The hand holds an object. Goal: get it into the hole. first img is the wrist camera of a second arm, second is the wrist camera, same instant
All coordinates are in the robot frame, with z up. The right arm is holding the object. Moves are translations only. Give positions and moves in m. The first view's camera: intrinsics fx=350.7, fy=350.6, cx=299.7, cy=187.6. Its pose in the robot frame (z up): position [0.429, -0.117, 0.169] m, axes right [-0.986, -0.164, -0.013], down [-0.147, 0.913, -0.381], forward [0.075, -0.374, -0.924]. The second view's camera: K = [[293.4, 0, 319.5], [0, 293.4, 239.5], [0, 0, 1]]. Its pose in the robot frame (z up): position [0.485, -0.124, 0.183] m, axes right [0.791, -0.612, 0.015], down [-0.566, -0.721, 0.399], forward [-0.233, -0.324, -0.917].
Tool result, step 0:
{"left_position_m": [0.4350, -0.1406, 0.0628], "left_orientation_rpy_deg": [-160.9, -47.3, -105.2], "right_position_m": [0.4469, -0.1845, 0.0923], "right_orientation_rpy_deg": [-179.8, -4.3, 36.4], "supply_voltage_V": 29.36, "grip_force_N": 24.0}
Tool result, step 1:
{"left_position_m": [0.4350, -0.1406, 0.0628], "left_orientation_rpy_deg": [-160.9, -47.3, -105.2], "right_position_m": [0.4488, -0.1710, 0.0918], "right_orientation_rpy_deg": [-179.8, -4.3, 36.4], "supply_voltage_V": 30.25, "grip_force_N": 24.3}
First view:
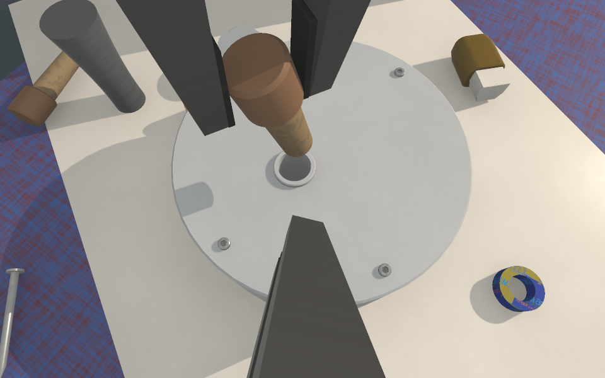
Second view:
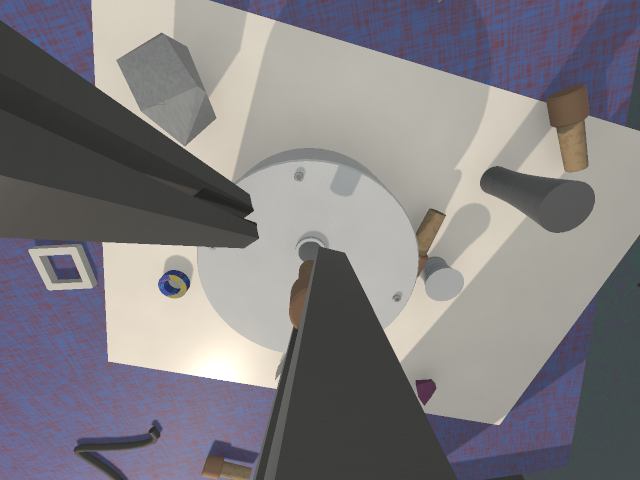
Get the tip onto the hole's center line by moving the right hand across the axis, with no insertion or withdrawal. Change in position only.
[0.0010, 0.0017, 0.0000]
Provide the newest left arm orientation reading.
[-160.9, -47.3, -105.2]
